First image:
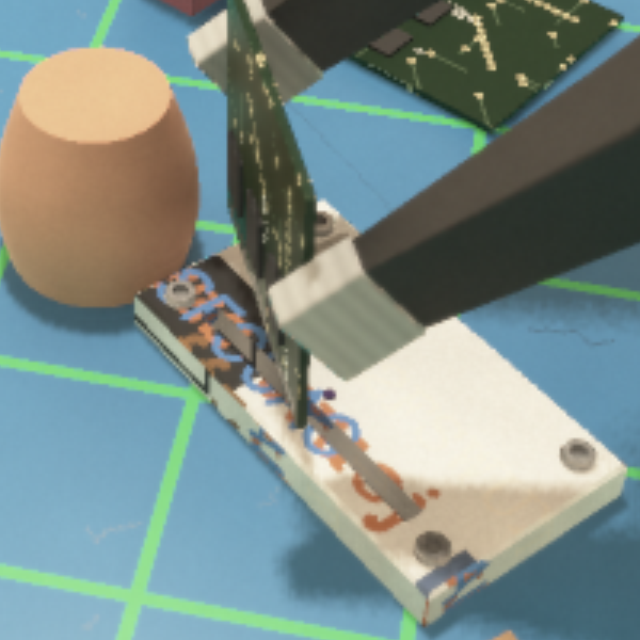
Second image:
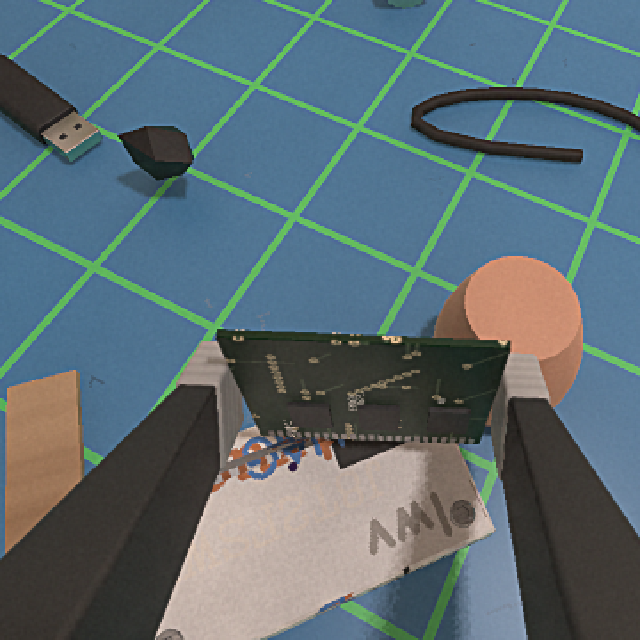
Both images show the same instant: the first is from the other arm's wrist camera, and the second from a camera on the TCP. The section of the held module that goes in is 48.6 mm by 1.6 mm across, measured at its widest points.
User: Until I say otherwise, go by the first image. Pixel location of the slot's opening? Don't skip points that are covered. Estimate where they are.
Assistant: [306, 408]

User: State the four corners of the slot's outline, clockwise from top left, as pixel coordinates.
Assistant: [201, 316], [218, 307], [423, 511], [405, 522]

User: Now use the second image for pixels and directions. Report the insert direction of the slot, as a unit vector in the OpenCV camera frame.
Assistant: [-0.05, 0.57, 0.82]

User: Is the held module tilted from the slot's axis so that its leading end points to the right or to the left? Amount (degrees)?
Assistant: right, 0.9 degrees

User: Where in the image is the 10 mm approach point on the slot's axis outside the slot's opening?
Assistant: [282, 434]

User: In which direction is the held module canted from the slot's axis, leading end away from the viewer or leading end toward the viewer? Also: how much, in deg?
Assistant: toward, 2.6 degrees

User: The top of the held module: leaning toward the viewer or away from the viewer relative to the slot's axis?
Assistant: away

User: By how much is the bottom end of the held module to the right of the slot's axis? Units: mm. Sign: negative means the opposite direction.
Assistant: +19

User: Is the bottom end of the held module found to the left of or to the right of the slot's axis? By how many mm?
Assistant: right, 19 mm

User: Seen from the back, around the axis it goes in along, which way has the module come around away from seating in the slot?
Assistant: Clockwise

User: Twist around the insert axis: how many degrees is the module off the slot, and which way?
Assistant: 24.4°, clockwise

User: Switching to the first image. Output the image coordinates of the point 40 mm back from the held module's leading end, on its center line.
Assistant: [268, 129]

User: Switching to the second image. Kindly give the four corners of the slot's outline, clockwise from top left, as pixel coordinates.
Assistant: [171, 483], [388, 399], [394, 413], [175, 500]

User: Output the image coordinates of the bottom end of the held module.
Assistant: [370, 436]

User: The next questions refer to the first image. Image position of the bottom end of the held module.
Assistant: [264, 312]

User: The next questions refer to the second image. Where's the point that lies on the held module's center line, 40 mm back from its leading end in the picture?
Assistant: [365, 362]

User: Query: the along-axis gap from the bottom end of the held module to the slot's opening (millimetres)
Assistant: 3 mm

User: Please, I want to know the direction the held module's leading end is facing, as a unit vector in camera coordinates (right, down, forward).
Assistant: [-0.02, 0.60, 0.80]

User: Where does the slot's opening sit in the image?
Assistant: [287, 447]

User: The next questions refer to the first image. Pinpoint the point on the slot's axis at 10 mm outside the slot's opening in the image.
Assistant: [310, 365]

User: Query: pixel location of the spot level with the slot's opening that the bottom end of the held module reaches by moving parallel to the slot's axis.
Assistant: [264, 324]

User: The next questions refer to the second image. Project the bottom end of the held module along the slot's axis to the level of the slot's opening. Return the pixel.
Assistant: [370, 440]

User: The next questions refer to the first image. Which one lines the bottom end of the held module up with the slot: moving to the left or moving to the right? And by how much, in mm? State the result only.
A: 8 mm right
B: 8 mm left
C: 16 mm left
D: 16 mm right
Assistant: A

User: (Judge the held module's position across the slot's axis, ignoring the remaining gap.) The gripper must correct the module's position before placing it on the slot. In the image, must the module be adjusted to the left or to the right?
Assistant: To the right
